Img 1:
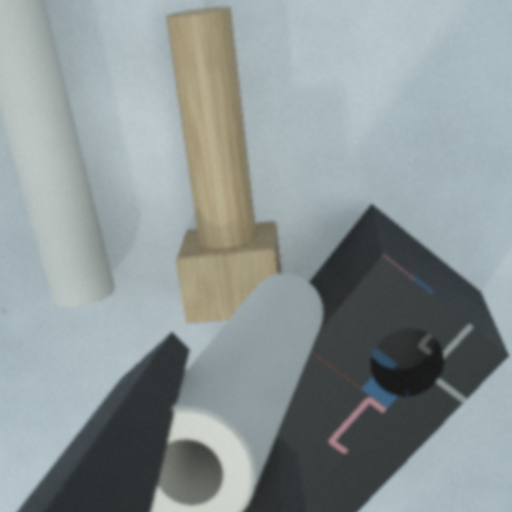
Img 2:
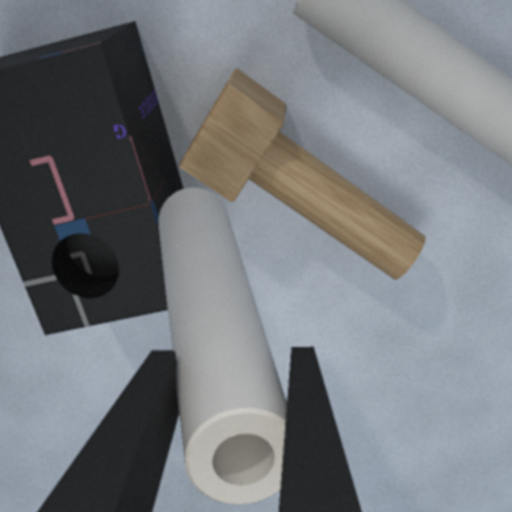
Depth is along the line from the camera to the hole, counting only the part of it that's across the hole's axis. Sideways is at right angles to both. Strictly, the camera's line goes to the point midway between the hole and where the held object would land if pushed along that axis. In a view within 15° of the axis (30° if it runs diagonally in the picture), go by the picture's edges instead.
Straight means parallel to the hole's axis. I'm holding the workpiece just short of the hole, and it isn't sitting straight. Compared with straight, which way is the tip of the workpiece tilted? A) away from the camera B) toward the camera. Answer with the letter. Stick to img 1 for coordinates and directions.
A

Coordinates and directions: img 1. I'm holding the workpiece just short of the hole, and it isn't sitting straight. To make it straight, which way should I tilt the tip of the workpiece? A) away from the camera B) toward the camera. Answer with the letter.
B

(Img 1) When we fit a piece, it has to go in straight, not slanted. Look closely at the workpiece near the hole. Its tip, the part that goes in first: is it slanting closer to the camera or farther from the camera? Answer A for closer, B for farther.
B

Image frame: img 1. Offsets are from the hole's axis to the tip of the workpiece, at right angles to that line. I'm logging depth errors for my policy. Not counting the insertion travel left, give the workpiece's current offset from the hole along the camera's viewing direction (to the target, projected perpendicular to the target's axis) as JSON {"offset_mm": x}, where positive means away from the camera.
{"offset_mm": -17.7}

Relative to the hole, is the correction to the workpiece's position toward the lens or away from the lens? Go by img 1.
Away from the lens

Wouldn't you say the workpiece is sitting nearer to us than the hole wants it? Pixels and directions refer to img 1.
Yes

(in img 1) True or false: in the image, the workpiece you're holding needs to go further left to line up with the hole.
False

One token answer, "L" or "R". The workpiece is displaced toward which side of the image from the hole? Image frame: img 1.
L

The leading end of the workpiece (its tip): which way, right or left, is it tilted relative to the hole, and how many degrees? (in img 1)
Right, 5°
